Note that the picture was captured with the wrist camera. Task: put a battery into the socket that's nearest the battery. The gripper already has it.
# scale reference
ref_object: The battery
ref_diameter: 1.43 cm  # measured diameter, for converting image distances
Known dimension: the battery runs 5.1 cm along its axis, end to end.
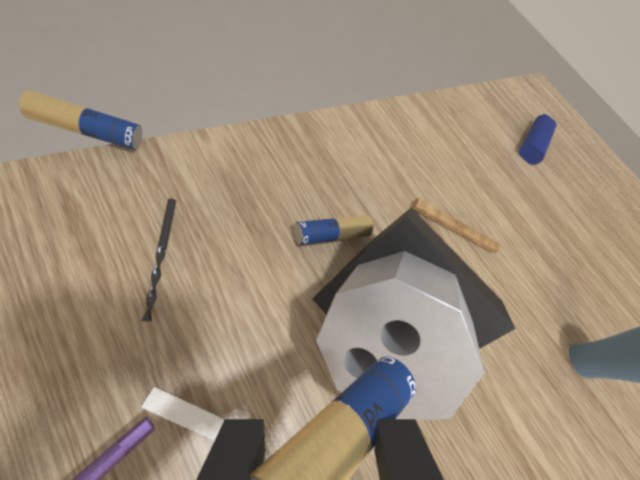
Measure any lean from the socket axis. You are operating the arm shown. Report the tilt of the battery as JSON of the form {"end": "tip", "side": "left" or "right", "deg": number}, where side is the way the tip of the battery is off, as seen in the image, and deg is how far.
{"end": "tip", "side": "right", "deg": 21}
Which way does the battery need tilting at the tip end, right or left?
Left
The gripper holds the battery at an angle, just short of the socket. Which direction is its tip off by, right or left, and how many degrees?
Right, 21 degrees
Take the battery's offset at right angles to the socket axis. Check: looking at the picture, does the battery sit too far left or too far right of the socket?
Too far right
